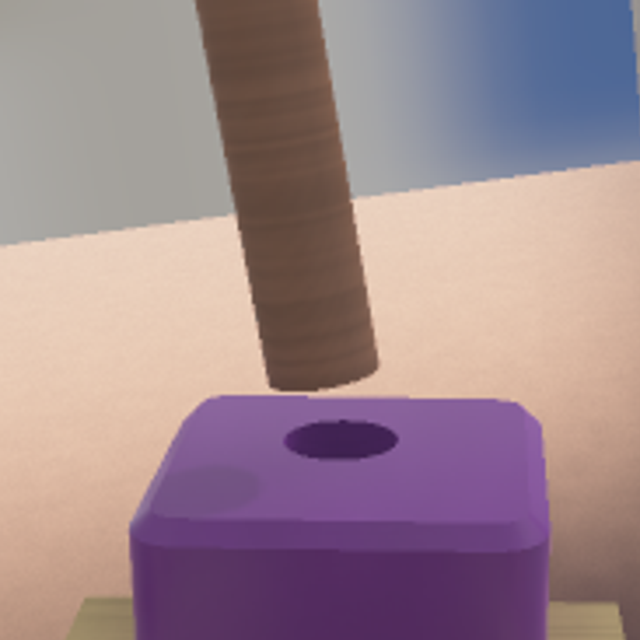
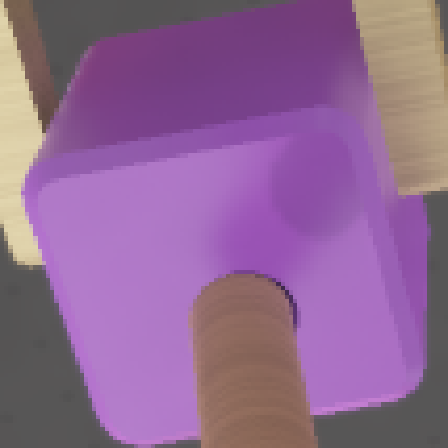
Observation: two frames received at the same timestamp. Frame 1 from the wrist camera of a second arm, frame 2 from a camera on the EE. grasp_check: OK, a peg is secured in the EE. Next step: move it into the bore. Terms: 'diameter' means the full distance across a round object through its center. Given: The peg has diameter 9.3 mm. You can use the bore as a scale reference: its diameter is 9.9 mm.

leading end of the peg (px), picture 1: (324, 374)
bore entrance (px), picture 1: (340, 439)
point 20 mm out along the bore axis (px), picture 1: (337, 211)
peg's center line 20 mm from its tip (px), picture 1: (280, 133)
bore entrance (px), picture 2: (247, 316)
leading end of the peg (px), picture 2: (240, 318)
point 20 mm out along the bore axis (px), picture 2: (225, 426)
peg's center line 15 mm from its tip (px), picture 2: (252, 401)
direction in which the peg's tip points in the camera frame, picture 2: [-0.19, -0.46, 0.87]
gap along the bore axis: 7.1 mm
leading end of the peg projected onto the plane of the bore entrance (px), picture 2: (247, 282)
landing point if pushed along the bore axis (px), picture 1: (325, 454)
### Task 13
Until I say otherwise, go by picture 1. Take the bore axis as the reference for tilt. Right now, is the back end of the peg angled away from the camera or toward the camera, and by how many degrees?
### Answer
Away from the camera, 3 degrees
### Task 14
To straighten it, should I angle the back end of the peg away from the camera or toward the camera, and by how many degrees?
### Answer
Toward the camera, 3 degrees
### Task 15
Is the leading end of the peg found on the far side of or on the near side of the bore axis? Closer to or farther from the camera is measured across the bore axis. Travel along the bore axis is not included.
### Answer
near side
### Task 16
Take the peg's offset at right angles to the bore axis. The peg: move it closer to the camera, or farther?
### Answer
Farther
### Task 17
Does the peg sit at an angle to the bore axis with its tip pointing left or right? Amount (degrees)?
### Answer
9 degrees right
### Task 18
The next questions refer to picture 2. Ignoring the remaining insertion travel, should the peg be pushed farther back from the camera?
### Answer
Yes.
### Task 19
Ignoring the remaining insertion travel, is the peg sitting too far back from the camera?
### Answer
No.
